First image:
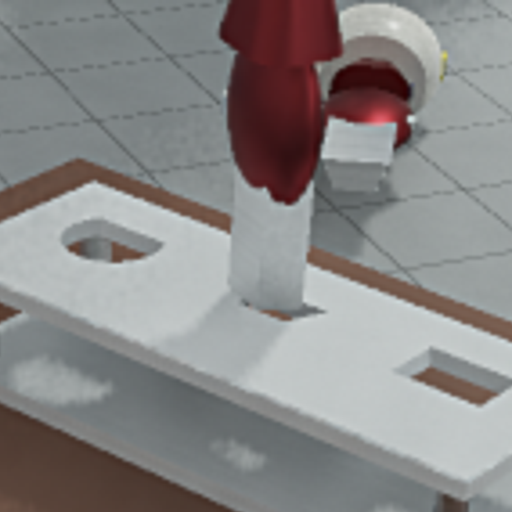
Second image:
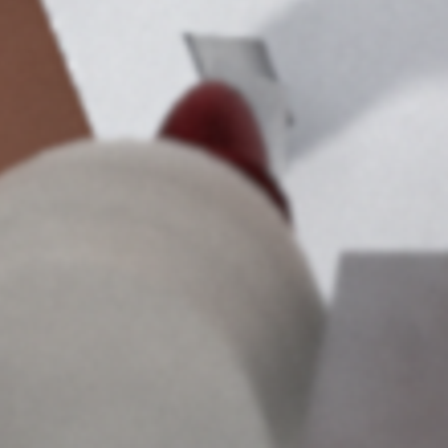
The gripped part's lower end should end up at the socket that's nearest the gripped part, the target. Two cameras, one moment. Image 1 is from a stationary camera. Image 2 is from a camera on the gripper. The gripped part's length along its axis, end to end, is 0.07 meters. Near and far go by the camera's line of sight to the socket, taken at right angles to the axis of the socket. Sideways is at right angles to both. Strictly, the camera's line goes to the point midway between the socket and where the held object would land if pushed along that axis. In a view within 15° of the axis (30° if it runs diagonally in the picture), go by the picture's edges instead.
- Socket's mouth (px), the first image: [276, 304]
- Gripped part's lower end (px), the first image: [259, 294]
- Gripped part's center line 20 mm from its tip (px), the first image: [269, 170]
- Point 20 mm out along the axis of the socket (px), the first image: [282, 179]
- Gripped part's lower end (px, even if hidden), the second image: [253, 127]
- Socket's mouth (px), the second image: [243, 92]
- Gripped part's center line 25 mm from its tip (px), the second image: [213, 206]
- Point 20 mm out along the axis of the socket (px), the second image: [215, 156]
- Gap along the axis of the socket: 0 mm
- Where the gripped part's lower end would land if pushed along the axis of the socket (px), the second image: [253, 126]
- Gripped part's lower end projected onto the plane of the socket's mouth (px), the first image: [259, 297]
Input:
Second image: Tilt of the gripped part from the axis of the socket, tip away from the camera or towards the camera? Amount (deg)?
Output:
2° away
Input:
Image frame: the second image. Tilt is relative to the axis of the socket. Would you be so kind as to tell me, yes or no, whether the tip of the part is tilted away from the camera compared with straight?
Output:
Yes
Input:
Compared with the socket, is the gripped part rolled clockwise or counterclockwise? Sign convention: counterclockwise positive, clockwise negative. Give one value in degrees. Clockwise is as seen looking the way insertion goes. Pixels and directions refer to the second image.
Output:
-19
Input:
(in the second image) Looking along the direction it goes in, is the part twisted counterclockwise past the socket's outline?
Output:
No.
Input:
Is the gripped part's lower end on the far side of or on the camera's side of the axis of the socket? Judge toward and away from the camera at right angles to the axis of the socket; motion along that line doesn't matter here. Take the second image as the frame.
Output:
Far side
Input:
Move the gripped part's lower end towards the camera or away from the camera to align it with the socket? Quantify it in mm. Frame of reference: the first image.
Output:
2 mm towards
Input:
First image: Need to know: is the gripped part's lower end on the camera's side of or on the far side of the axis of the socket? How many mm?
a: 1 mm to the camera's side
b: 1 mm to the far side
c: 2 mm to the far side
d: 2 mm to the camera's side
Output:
c
